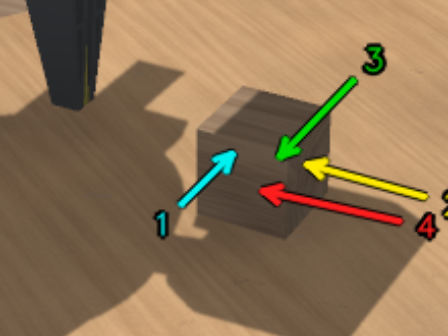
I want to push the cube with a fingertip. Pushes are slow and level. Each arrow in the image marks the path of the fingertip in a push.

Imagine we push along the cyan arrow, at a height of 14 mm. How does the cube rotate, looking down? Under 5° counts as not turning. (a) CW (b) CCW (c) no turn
a
